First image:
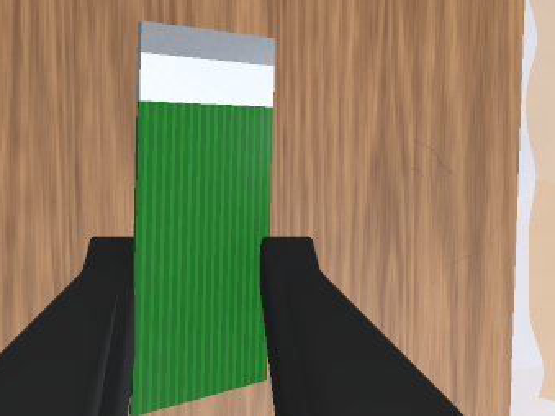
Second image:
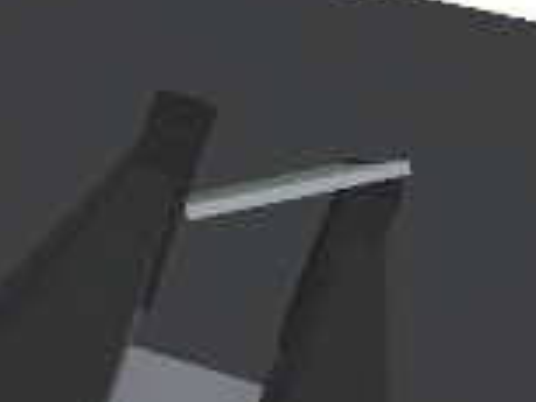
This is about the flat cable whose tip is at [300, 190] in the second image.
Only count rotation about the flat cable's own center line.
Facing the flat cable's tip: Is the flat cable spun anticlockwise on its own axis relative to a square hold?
yes
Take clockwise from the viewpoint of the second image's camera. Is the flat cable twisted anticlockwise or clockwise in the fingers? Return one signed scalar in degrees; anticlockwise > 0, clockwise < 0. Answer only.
31
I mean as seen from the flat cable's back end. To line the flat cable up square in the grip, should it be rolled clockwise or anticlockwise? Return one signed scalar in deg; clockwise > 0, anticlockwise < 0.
-31
